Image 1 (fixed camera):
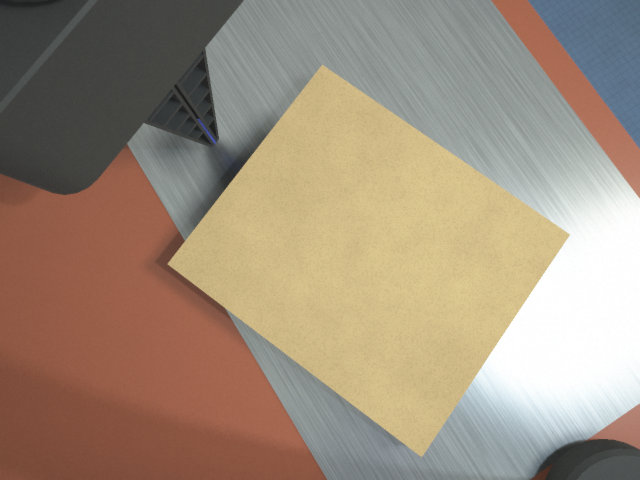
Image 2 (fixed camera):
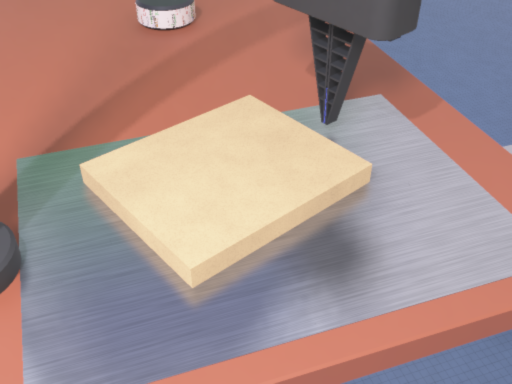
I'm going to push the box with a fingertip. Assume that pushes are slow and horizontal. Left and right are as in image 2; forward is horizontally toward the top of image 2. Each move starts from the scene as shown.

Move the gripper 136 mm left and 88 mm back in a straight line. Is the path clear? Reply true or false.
false

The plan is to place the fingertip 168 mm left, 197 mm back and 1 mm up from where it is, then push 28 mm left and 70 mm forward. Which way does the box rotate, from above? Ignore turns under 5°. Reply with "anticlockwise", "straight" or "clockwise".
clockwise

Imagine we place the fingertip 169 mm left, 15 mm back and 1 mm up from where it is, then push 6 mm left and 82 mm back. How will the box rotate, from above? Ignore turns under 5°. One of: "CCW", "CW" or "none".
CCW

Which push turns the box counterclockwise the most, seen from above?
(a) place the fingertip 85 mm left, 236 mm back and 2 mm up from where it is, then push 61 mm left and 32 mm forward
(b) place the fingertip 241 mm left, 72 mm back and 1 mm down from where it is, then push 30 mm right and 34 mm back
(b)

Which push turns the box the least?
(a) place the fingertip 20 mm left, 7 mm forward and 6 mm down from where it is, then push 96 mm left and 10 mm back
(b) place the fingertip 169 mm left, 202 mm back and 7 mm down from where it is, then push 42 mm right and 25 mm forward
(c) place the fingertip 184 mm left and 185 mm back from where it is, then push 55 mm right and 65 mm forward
(c)

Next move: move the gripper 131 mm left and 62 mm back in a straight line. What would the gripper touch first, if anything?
The box
